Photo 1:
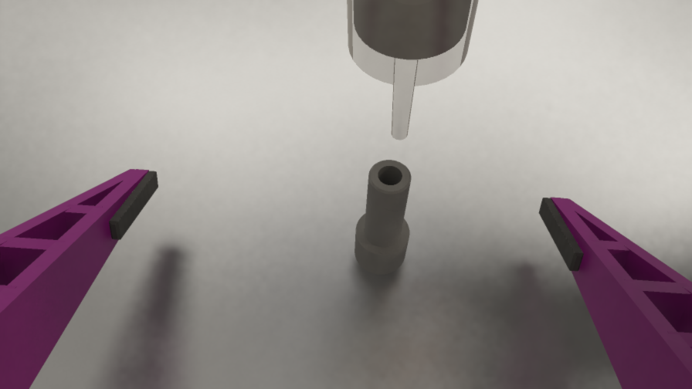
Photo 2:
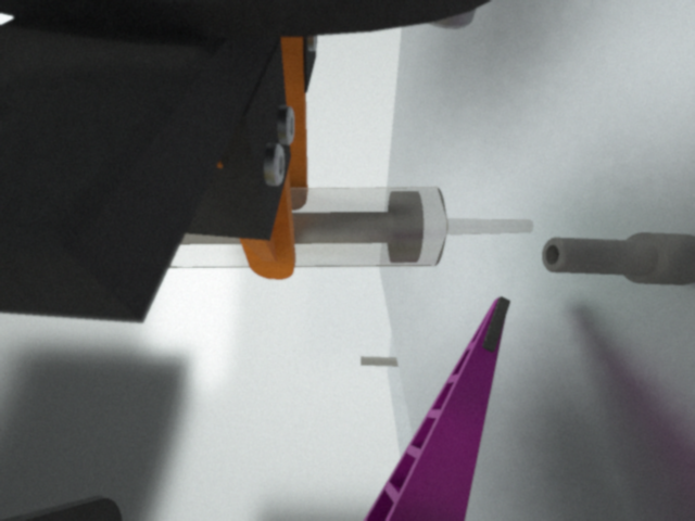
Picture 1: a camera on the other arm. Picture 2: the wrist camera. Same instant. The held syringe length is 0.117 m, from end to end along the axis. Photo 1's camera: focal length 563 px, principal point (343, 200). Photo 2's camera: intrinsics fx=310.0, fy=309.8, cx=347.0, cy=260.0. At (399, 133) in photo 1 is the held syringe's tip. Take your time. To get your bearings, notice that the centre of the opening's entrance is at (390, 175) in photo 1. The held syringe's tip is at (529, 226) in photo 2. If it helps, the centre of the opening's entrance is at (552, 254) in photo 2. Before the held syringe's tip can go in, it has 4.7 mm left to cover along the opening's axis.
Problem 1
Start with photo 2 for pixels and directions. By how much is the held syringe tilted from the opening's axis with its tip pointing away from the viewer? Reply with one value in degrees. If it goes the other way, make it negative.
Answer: -0.8

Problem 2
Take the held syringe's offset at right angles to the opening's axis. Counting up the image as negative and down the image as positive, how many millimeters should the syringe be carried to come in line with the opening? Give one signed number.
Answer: +6.9 mm

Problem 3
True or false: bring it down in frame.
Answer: True

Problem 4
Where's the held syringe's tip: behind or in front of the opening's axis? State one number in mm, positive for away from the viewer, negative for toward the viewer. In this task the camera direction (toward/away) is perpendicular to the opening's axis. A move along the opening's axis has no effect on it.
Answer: +2.4

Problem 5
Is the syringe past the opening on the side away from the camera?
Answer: Yes

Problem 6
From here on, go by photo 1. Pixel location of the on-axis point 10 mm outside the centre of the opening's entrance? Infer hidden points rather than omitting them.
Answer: (394, 143)

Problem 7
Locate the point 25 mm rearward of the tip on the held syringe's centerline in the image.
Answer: (408, 37)

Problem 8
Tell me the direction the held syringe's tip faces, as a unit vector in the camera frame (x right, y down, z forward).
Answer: [0.03, 0.53, 0.85]

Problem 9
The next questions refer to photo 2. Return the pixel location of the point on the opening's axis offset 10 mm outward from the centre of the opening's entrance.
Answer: (511, 253)

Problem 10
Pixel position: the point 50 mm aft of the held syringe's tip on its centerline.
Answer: (330, 227)

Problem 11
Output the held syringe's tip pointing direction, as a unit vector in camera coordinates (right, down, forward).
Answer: [1.00, -0.01, 0.00]

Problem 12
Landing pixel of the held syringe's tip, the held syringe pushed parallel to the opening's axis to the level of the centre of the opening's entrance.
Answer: (548, 226)

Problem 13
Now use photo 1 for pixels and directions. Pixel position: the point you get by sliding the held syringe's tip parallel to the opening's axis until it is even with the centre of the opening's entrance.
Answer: (397, 148)
